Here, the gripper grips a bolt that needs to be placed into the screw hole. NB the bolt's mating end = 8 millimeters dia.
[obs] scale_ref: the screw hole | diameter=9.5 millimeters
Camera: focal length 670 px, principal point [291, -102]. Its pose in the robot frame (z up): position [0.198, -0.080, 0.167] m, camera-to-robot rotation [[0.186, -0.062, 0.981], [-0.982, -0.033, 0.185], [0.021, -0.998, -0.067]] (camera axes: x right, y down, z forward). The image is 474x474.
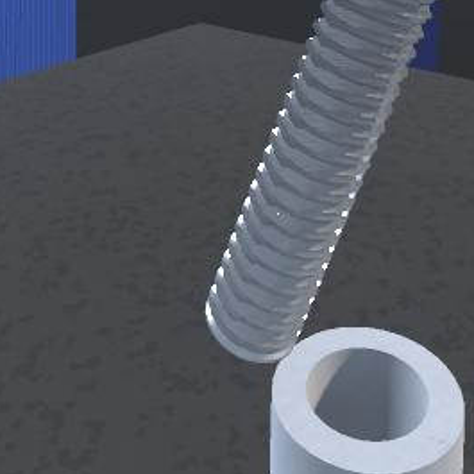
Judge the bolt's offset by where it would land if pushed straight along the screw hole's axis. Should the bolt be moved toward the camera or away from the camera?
toward the camera
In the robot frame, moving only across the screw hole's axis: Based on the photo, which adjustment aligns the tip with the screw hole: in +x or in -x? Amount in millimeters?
0.3 mm +x
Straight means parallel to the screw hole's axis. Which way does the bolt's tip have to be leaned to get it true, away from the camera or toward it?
Toward
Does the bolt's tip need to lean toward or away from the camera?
It needs to lean toward the camera.
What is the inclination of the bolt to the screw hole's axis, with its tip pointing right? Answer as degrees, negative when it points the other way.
-19
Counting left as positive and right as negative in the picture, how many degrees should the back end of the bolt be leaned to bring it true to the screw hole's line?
19°
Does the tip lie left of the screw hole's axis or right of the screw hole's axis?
left
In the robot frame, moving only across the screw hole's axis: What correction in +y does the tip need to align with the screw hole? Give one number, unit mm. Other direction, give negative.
-9.4
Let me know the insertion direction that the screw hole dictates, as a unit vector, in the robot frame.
[-0.04, 0.00, -1.00]
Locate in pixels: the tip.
[249, 323]
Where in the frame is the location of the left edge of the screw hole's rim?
[305, 387]
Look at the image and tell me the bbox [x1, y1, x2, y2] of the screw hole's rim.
[306, 348, 428, 441]
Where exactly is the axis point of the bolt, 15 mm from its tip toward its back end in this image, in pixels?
[315, 159]
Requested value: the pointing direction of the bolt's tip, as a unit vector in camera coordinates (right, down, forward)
[-0.34, 0.93, 0.14]
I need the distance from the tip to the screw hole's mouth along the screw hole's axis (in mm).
4.1
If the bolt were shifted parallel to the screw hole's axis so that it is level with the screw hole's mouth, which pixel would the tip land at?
[248, 373]
